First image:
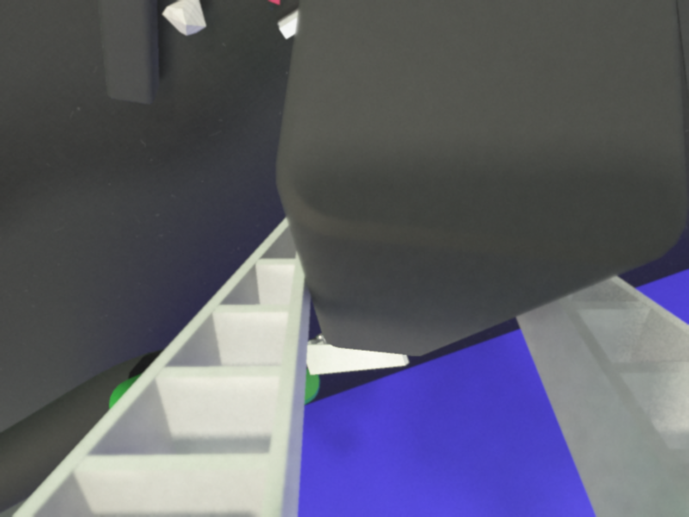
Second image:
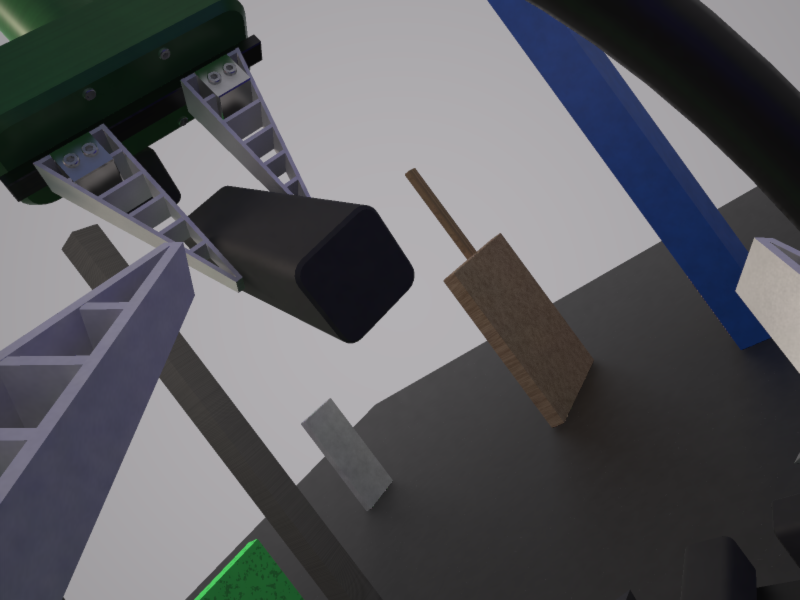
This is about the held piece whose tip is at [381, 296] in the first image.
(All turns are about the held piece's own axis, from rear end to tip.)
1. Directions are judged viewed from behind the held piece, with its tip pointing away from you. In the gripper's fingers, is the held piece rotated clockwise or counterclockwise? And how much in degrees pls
Clockwise, 6 deg

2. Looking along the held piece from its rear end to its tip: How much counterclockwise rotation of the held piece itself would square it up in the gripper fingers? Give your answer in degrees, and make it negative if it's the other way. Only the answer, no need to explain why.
6

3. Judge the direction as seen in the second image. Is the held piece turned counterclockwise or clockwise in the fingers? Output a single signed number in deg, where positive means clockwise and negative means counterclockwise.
-6
